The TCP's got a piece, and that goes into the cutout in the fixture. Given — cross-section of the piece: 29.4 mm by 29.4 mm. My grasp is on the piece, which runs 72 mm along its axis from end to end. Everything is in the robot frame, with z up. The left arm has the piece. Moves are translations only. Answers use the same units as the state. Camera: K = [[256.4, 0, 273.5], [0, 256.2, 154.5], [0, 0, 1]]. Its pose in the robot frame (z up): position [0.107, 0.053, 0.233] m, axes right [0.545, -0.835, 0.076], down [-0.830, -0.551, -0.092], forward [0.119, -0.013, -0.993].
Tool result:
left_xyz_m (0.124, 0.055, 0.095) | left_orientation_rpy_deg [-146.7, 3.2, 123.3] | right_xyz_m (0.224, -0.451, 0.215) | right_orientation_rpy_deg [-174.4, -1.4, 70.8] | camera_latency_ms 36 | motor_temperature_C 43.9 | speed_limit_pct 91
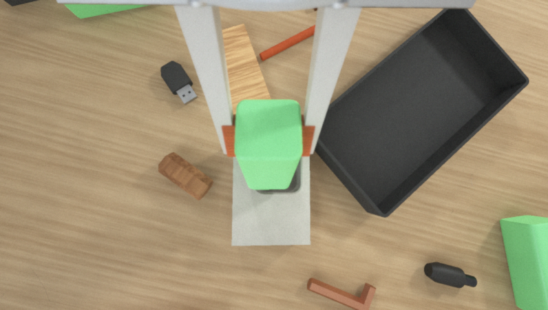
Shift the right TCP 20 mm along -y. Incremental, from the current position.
(0.000, -0.020, 0.000)
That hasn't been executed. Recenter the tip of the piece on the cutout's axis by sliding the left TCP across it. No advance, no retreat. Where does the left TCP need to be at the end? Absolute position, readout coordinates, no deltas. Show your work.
Now at (0.124, 0.055, 0.095)
Move by (0.004, -0.006, 0.000)
x: 0.124 + 0.004 = 0.128
y: 0.055 - 0.006 = 0.049
z: 0.095 + 0.000 = 0.095
=> (0.128, 0.049, 0.095)
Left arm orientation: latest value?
[-146.7, 3.2, 123.3]
